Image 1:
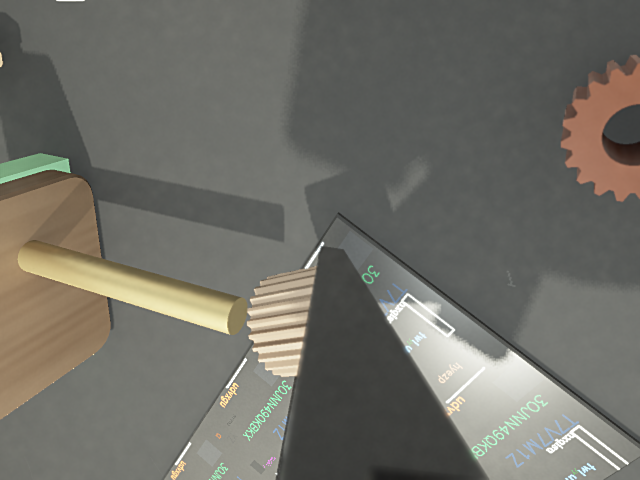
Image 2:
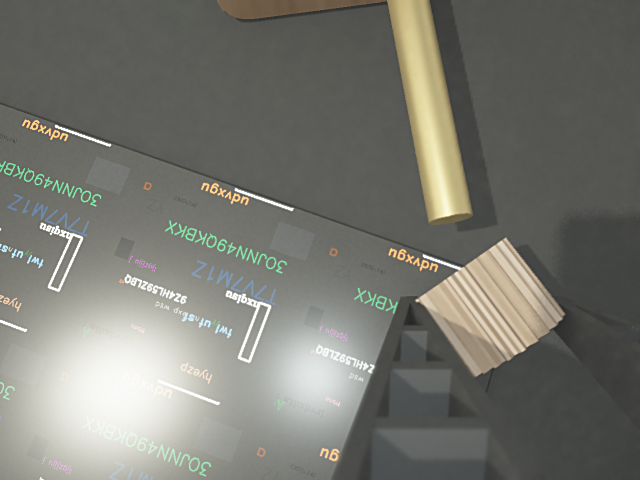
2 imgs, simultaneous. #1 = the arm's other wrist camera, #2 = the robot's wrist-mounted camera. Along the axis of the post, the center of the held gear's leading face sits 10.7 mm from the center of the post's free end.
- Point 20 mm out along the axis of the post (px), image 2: [469, 315]
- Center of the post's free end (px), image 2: [450, 219]

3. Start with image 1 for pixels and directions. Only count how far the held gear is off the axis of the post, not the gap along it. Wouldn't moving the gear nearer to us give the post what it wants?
Yes

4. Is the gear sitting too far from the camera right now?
Yes
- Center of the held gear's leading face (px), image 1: [280, 325]
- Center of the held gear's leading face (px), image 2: [458, 270]
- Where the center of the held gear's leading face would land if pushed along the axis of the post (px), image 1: [241, 313]
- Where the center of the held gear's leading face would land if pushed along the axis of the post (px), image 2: [448, 220]

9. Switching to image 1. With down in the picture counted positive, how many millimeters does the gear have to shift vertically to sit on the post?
1 mm

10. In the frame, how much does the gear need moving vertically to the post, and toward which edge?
1 mm, toward the bottom edge
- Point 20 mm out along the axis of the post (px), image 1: [314, 338]

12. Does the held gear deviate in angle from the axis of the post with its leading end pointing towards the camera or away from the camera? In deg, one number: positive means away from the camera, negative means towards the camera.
18

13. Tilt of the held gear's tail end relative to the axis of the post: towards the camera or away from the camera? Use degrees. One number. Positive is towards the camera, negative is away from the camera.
18
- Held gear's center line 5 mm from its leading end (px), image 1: [298, 322]
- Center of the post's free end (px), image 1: [237, 316]
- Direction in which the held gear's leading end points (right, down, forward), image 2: [-0.56, -0.81, 0.19]

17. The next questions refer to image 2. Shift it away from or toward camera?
Toward

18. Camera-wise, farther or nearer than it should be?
Farther

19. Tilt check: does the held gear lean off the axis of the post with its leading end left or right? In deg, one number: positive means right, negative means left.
-25
